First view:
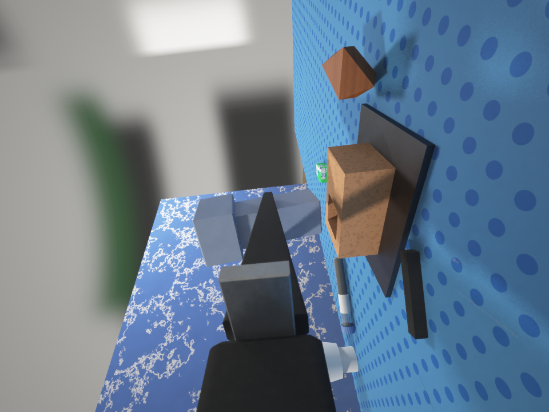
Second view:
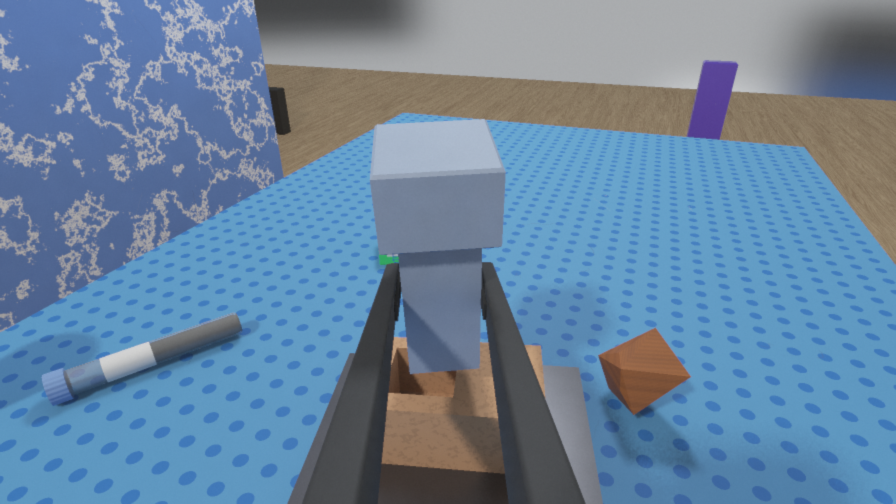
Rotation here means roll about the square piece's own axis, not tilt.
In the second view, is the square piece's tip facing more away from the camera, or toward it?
Away
